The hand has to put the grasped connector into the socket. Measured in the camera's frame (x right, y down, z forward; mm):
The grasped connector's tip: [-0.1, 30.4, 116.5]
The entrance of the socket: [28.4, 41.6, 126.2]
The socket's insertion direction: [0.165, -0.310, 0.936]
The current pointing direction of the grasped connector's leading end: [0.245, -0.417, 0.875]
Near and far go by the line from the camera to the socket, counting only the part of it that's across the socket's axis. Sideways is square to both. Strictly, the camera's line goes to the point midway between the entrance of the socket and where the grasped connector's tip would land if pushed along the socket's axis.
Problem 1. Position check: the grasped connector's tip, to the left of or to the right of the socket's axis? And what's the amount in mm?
28 mm left
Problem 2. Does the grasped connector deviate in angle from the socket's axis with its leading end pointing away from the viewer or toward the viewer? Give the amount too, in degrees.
7° toward
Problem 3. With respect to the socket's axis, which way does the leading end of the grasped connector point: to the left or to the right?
right
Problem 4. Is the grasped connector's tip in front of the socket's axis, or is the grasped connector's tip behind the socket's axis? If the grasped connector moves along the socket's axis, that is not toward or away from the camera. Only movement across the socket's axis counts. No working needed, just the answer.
in front
